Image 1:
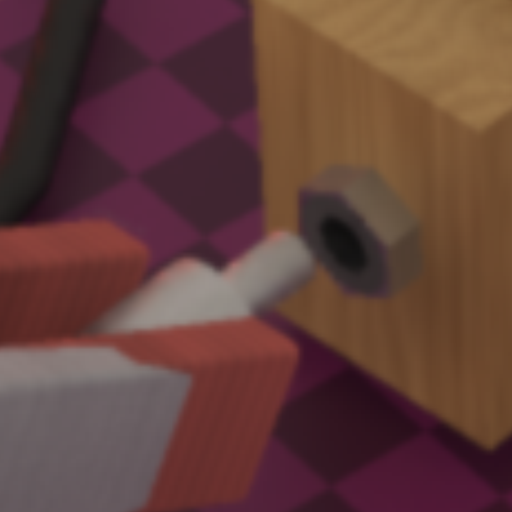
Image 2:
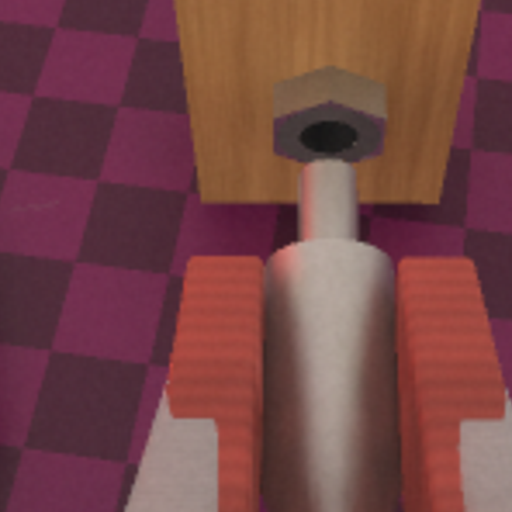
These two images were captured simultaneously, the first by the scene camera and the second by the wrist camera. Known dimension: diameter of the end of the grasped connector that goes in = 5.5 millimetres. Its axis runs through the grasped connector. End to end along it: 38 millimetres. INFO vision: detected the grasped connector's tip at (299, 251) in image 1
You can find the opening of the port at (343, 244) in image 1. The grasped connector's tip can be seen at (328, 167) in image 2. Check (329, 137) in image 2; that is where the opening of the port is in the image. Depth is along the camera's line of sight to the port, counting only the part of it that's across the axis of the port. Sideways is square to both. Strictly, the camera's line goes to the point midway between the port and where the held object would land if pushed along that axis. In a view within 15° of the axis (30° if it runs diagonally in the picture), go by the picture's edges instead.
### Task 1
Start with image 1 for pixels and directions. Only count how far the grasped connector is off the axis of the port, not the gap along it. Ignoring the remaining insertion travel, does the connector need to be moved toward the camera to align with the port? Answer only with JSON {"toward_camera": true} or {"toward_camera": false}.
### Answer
{"toward_camera": false}
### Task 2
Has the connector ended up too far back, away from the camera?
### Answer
No
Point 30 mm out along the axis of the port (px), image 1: (108, 419)
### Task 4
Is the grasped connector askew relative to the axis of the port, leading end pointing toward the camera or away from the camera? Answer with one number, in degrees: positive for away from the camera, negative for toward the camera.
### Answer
0.0
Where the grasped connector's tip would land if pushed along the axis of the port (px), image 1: (340, 220)
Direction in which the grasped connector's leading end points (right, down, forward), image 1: [0.67, -0.52, 0.53]
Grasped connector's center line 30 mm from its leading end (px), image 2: (331, 474)
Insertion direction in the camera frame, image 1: [0.67, -0.52, 0.53]
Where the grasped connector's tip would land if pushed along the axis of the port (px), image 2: (327, 121)
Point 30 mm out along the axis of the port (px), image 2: (331, 423)
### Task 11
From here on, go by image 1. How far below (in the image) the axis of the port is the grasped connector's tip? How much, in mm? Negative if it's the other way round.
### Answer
-1.8
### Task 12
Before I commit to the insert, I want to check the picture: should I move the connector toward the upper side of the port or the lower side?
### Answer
Move it toward the lower side in the picture.
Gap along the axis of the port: 5.4 mm
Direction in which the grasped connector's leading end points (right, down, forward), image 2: [0.01, -0.84, 0.55]
